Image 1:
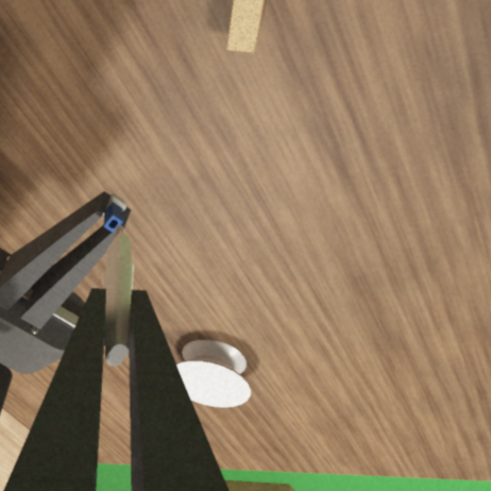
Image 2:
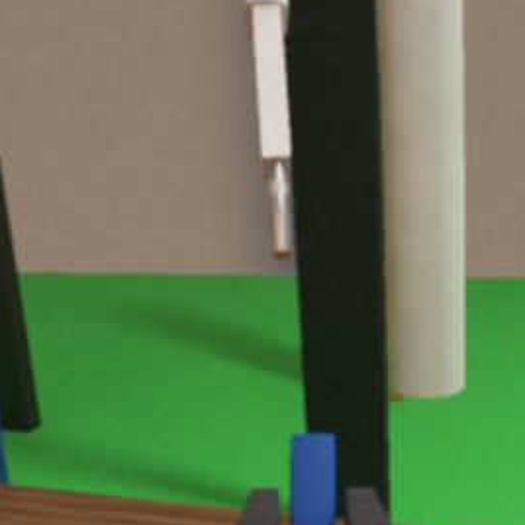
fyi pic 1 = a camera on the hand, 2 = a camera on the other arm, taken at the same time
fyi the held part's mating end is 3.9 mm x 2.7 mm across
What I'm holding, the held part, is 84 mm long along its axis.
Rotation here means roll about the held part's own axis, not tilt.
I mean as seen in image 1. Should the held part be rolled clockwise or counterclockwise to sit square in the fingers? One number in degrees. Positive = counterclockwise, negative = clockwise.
32
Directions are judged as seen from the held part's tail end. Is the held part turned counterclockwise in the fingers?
no
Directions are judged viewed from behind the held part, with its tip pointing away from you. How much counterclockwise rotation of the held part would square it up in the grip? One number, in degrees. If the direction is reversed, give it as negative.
32
